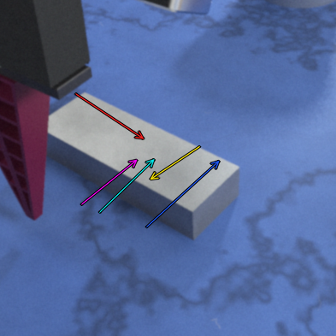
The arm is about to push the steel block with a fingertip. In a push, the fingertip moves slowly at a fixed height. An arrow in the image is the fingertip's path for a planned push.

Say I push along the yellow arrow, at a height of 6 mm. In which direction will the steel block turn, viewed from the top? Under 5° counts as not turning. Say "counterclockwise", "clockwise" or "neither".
clockwise
